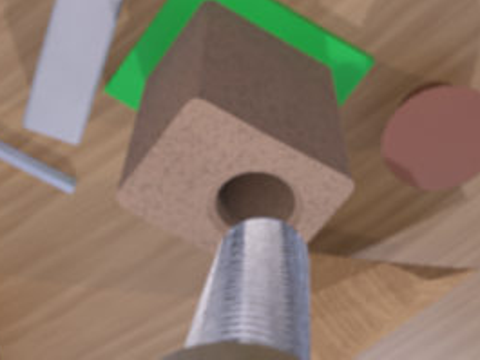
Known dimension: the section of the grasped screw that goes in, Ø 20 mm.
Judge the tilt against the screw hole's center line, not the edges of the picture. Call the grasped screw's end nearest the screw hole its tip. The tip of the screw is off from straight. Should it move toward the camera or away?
toward
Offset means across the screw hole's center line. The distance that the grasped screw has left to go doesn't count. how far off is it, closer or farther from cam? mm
closer, 7.7 mm
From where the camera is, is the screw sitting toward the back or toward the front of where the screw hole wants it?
front
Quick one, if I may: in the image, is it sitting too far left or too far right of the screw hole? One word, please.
right
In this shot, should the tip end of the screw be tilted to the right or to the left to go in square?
It should be tilted to the left.
